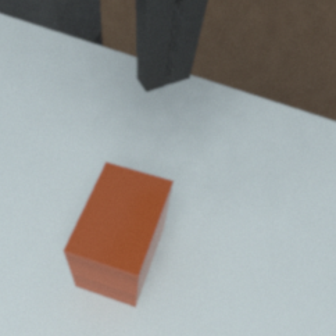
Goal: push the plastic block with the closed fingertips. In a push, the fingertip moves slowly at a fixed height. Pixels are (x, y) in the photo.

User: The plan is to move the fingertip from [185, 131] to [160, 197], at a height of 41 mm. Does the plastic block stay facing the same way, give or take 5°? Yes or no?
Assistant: No
